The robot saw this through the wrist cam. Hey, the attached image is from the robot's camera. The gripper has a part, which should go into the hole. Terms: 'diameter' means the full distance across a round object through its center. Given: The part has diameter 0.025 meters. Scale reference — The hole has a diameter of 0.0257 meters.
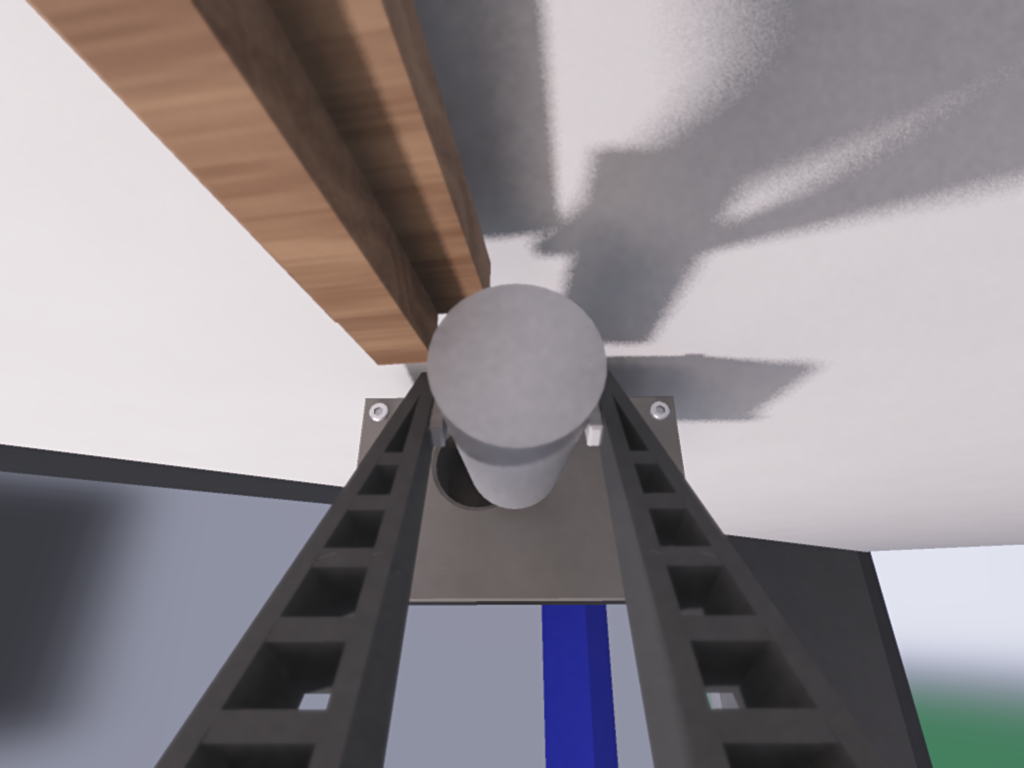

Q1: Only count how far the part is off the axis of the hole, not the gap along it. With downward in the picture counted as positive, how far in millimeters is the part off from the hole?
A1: +2.8 mm
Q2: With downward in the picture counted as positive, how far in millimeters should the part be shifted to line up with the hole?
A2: -2.8 mm
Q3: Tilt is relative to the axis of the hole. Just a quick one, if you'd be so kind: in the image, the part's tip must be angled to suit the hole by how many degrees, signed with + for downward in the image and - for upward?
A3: +2°
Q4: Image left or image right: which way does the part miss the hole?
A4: Image right
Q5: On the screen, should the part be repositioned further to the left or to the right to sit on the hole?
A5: It should be repositioned further to the left.
